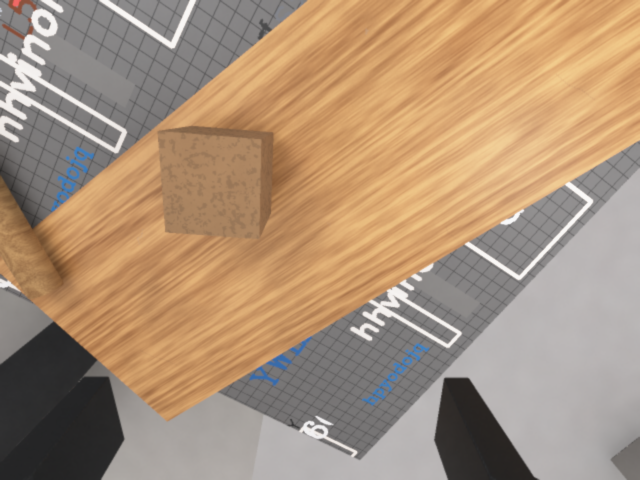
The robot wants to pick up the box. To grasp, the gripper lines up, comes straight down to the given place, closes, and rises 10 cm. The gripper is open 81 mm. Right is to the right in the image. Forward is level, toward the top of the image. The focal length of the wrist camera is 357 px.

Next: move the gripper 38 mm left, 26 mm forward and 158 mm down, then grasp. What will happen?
A finger hits the box on the way in.
